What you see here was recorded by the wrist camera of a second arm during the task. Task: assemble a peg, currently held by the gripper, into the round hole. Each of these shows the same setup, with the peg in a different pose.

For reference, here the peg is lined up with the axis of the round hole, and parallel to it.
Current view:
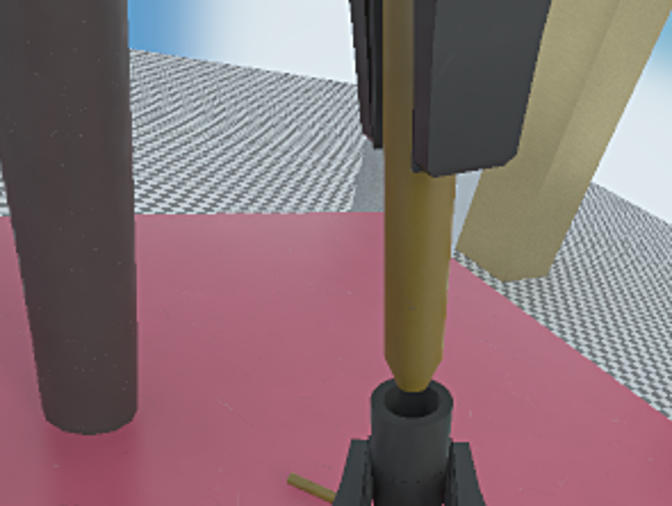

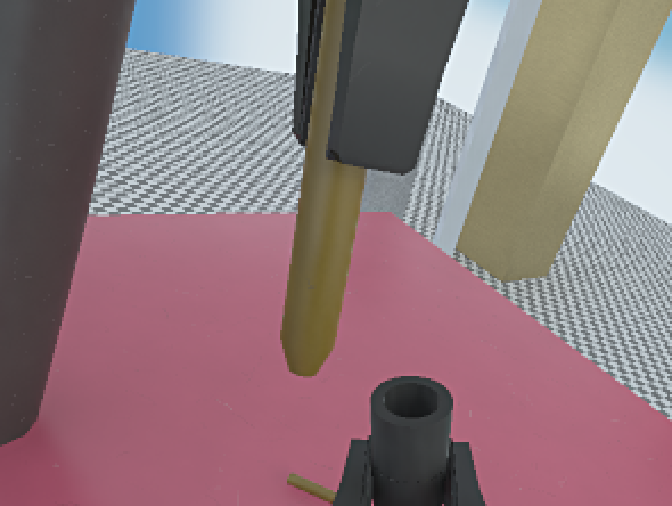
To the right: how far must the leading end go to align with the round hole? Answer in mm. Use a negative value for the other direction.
18.3
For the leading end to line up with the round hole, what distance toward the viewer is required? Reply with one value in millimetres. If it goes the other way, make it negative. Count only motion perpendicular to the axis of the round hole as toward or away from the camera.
8.4
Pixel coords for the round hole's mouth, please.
(411, 400)

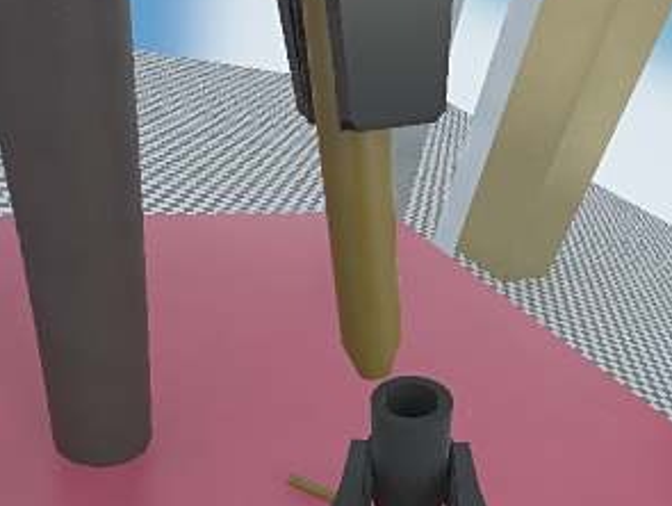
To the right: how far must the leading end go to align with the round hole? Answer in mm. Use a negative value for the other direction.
6.1
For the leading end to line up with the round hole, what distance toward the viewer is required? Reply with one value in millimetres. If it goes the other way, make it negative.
-1.8
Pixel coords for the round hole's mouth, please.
(411, 400)

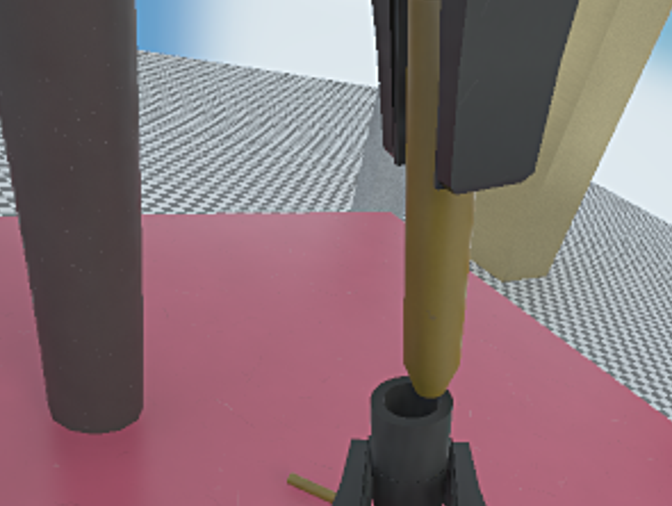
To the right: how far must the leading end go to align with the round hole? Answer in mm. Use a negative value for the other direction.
-3.0
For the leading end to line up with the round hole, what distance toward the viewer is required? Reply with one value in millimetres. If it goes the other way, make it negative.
2.0
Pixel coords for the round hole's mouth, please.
(411, 400)
